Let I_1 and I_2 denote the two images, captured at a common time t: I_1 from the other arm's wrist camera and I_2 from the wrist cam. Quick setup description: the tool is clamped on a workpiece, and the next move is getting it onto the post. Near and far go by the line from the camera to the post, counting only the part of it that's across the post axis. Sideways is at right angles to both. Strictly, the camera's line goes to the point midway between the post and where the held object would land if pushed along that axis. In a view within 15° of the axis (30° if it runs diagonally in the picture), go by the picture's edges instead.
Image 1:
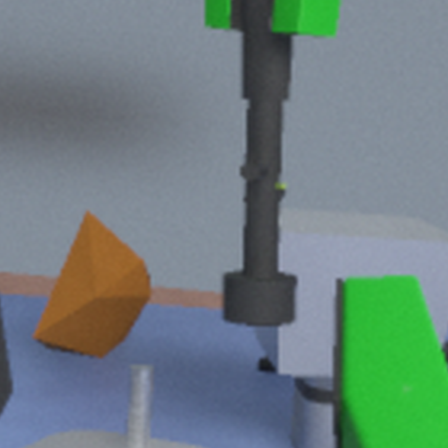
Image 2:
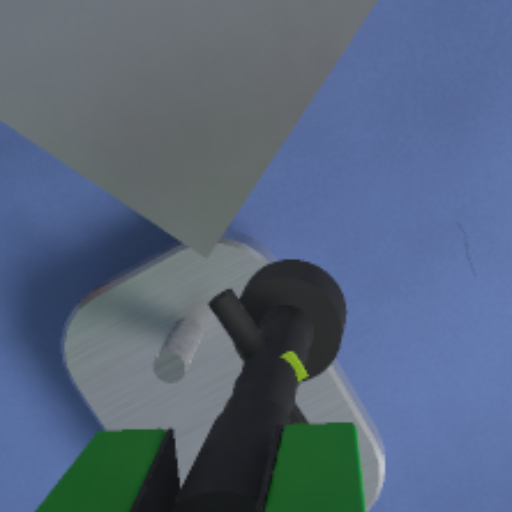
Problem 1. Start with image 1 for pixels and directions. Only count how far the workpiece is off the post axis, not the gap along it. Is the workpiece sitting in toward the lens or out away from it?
in
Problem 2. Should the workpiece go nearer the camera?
No
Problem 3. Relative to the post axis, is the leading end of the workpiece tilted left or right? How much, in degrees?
2 degrees right
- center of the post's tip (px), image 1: x=142, y=367
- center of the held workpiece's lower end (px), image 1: x=258, y=320
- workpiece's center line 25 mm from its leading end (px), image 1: x=262, y=202
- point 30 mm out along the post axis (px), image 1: x=149, y=230
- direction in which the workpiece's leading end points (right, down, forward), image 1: [-0.04, 0.98, 0.20]
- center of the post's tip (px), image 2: x=169, y=367
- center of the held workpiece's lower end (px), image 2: x=293, y=310
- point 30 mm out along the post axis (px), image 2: x=133, y=436
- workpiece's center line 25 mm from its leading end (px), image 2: x=272, y=369
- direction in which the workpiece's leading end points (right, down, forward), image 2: [0.03, -0.44, 0.90]
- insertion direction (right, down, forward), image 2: [0.00, -0.41, 0.91]
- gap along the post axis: 13.6 mm
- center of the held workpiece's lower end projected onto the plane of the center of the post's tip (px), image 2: x=300, y=286
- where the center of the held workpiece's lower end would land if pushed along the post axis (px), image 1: x=254, y=382
